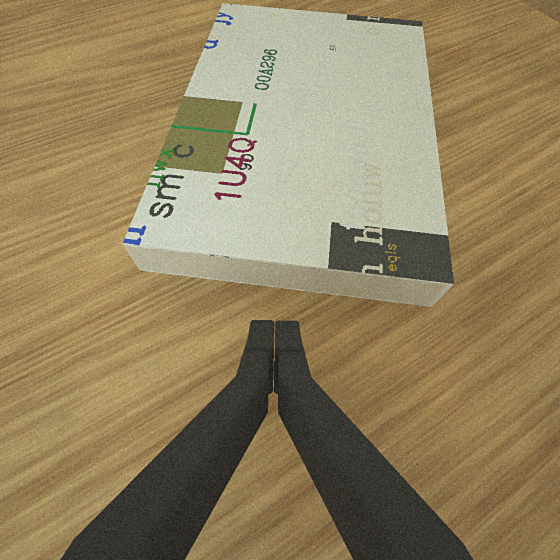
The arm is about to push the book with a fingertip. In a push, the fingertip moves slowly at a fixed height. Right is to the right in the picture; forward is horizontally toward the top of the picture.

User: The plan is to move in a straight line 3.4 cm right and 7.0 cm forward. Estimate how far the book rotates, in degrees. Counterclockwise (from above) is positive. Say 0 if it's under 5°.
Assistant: 12
